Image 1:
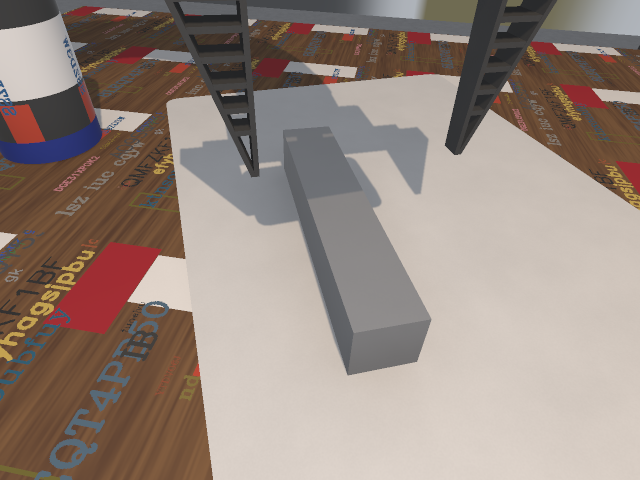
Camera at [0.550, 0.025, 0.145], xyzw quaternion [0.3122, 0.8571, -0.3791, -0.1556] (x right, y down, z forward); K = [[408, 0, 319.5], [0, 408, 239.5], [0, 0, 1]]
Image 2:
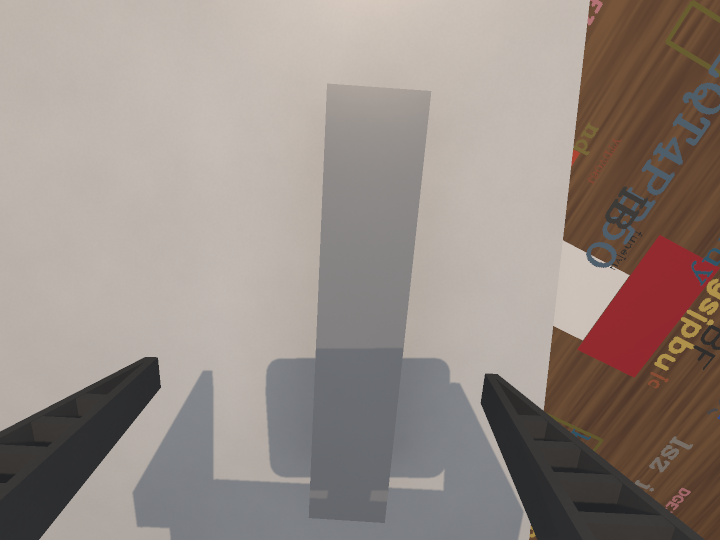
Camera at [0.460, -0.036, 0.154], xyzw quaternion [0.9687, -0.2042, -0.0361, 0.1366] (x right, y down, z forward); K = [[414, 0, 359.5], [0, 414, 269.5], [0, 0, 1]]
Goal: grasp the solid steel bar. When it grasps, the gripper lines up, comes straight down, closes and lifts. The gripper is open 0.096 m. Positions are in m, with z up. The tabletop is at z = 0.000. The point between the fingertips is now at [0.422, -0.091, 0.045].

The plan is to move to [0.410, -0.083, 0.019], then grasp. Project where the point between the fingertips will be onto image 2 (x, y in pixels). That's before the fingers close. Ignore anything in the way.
[287, 334]

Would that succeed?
Yes.

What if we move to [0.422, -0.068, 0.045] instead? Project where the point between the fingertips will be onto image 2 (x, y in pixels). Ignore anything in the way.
[287, 315]

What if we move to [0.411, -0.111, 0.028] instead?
[323, 411]

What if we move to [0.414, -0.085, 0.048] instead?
[286, 377]

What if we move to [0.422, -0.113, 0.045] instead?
[351, 438]
